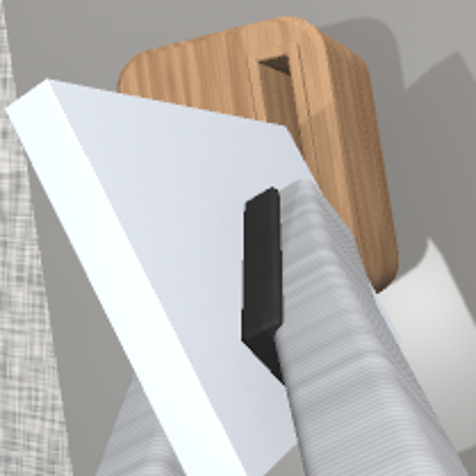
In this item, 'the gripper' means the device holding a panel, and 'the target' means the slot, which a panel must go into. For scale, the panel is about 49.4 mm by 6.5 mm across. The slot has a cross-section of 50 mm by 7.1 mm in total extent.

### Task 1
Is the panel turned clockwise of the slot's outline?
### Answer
No.
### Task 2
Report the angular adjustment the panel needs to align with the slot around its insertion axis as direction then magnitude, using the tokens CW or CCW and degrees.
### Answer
CW 20
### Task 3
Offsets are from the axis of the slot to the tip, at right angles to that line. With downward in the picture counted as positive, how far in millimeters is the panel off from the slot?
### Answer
+15.0 mm
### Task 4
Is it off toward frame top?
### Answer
No
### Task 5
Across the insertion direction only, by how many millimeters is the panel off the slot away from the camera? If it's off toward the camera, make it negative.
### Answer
-12.1 mm
